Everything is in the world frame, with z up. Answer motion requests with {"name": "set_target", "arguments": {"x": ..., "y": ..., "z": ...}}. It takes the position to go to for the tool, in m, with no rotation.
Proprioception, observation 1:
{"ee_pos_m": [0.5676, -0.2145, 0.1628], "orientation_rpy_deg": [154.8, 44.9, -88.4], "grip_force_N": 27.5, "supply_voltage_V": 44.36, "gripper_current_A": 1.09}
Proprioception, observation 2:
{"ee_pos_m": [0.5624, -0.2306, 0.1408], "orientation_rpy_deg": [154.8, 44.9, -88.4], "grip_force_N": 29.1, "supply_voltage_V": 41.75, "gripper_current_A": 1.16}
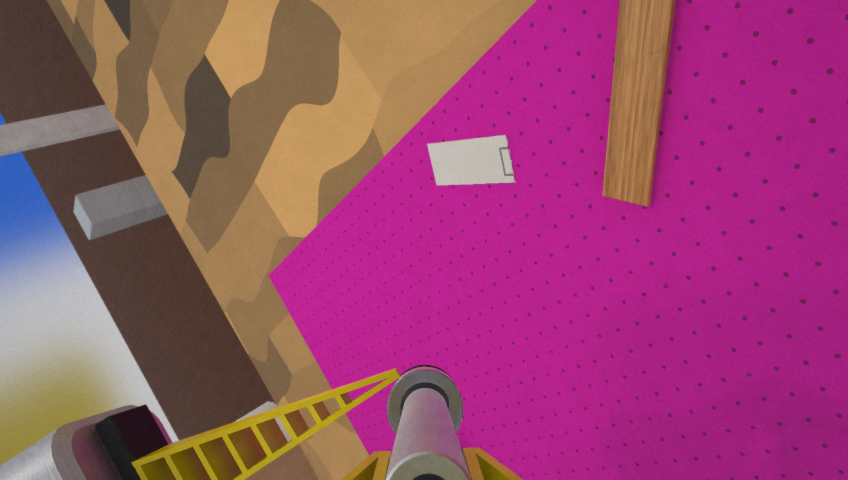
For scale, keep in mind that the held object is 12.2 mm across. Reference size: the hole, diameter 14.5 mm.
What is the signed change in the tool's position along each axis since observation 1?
[-0.0052, -0.0161, -0.0220]
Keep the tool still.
{"name": "set_target", "arguments": {"x": 0.5624, "y": -0.2306, "z": 0.1408}}
